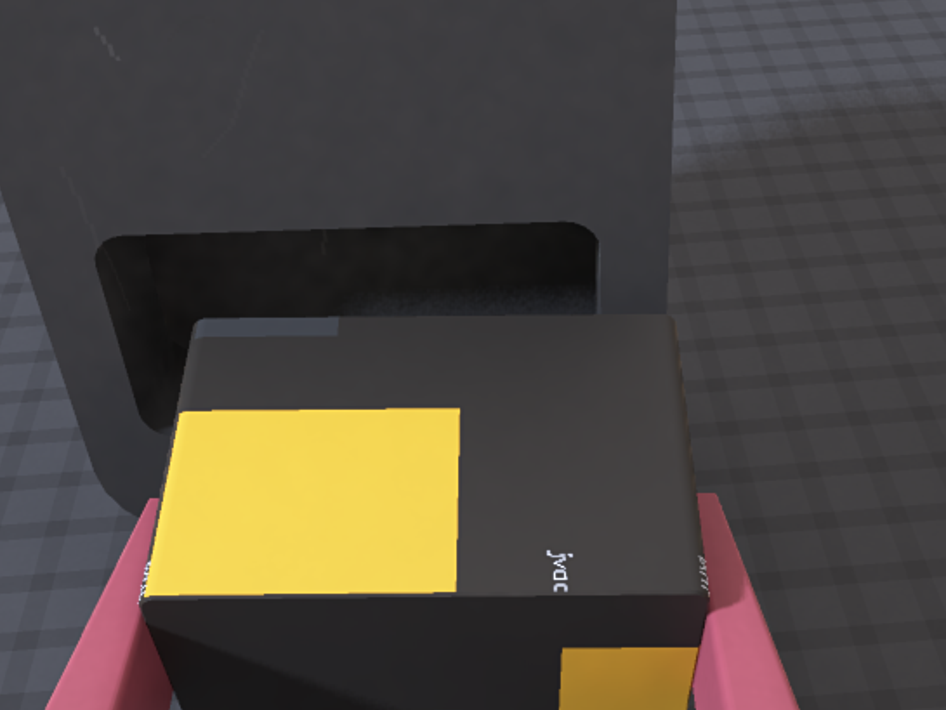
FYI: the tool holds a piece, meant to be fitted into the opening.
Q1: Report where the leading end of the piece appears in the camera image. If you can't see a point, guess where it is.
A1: [439, 390]
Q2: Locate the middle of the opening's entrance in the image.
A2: [358, 336]
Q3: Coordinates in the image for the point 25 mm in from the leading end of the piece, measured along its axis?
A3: [430, 657]
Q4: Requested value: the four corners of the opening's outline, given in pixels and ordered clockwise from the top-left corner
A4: [87, 236], [600, 220], [601, 425], [145, 437]
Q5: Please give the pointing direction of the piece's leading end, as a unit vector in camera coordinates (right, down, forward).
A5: [-0.01, -0.74, 0.67]
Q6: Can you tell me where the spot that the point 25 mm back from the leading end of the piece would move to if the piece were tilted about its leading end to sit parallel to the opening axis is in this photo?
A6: [421, 624]
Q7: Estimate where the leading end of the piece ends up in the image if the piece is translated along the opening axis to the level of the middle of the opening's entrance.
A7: [442, 357]
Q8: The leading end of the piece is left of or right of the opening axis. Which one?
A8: Right
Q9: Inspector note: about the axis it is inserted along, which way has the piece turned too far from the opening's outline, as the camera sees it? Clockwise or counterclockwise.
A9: clockwise
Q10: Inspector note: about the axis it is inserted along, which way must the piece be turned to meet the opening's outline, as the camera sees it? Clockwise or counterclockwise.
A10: counterclockwise
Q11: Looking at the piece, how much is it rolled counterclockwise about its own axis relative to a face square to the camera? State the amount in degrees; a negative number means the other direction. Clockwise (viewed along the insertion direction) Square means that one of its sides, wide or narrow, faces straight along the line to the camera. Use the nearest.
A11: 4
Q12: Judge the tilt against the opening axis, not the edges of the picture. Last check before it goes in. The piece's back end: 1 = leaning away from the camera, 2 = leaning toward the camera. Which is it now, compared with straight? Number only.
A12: 1
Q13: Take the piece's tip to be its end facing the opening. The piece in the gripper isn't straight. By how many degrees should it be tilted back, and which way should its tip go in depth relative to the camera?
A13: 9°, tip away from the camera
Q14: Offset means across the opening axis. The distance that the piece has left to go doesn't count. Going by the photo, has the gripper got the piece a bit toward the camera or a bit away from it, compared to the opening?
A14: A bit away from the camera, 1.3 mm.
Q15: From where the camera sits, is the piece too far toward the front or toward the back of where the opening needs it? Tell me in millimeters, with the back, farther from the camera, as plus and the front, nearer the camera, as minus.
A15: +1.3 mm
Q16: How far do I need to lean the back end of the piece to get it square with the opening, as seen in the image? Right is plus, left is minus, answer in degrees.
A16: -2°
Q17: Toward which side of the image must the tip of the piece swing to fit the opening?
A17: Right
